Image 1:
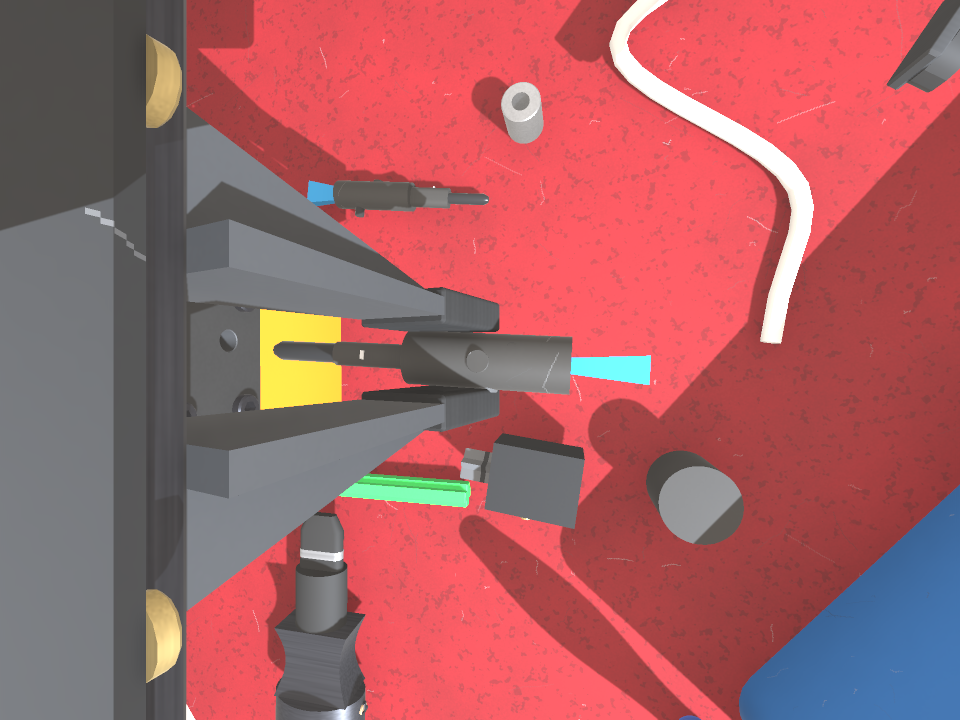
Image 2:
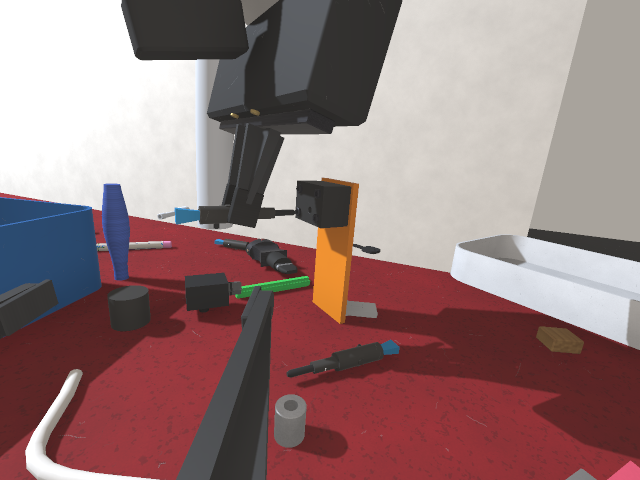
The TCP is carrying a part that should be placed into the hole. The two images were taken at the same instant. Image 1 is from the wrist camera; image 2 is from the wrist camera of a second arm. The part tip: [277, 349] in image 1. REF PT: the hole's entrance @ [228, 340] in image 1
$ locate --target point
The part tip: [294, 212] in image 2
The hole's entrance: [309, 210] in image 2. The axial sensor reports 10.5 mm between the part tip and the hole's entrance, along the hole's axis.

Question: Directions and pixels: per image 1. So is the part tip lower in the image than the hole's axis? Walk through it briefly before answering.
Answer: Tip at [277, 349], hole at [228, 340]
Gap along the axis ≈ 10.5 mm
Pushed straight in, it lands at [234, 350]
Its miss has a component of 9.4 px toward the bottom of the picture
Scale that way ≈ 4.66 px/mm
Offset = 9.4 / 4.66 = 2.0 mm
Final answer: Yes

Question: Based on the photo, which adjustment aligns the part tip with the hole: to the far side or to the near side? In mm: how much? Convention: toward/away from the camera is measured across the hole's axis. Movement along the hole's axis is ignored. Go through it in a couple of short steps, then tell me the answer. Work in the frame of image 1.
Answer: Image 1: tip at [277, 349], hole at [228, 340]
Image 2: tip at [294, 212], hole at [309, 210]
Let g be the gap along the axis, d the offset away from image 1's camera, and s the offset downward in image 1
s ≈ 2.0 mm
In image 1 it looks 8.7 mm out along the axis: 0.74 g + 0.67 d - 0.01 s = 8.7
In image 2 it looks 1.1 mm across the axis (down is positive): 0.99 d - 0.17 s = 1.1
Solving: g = 10.5 mm, d = 1.5 mm
Final answer: Near side, 1.5 mm

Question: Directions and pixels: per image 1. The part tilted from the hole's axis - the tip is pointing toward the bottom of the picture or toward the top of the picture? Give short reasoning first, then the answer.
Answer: Tip at [277, 349]
50 mm back along its center line: [511, 362]
If it were straight, that would be at [511, 348]
The difference has a component of 14.4 px toward the bottom of the picture
At about 5.33 px/mm, that's 14.4 / 5.33 = 2.7 mm
Its tail end leans asin(2.7 / 50) = 3° that way, so its tip points toward the top of the picture
Final answer: Up

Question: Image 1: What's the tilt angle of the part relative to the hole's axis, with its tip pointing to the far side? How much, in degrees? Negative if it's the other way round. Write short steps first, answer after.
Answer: Tip at [277, 349]
50 mm back along its center line: [511, 362]
If it were straight, that would be at [511, 348]
The difference has a component of 0.1 px to the near side
At about 0.73 px/mm, that's 0.1 / 0.73 = 0.1 mm
Its tail end leans asin(0.1 / 50) = 0° that way
Final answer: 0

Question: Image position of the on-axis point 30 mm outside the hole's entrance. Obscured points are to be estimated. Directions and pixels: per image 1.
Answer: [358, 339]

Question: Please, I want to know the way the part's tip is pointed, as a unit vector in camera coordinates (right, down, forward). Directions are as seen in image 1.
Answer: [-0.98, -0.05, 0.21]

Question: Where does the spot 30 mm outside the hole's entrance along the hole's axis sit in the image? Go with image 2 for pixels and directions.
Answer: [269, 211]

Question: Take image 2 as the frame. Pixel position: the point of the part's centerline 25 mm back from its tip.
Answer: [259, 213]

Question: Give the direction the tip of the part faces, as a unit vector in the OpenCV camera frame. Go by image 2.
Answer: [0.87, -0.07, 0.49]

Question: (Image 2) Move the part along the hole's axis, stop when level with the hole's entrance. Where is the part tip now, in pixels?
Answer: [308, 211]
